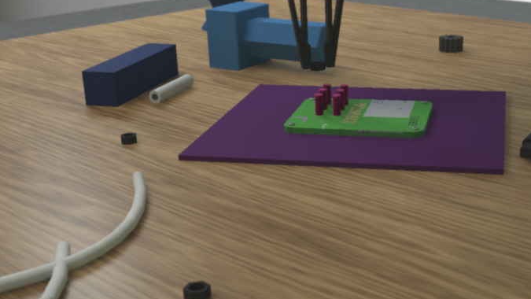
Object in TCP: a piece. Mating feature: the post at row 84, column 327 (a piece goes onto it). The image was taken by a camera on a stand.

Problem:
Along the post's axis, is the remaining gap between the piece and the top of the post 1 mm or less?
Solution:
no

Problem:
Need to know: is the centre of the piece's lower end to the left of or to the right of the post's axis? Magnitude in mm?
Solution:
left, 6 mm

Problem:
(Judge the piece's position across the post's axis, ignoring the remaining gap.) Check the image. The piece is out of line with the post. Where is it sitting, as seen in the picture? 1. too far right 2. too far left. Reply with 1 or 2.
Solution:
2
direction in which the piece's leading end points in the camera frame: [0.04, 0.96, 0.29]
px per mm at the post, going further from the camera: 0.3
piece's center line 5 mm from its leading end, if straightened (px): [317, 62]
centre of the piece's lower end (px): [318, 69]
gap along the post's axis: 11 mm

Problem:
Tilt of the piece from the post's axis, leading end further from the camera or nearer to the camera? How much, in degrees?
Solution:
nearer, 3°
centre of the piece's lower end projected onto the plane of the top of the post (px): [318, 85]

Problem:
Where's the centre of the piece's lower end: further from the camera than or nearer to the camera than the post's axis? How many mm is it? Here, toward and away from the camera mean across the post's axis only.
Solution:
Can't tell exactly from this view: probably between 8 mm nearer and 4 mm further. A closer look or another angle would help.
